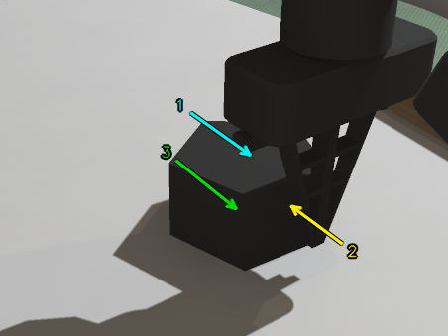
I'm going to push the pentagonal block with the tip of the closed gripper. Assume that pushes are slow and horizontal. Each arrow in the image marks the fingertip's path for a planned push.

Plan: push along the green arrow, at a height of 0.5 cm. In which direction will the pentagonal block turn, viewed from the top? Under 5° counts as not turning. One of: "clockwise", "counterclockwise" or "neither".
neither
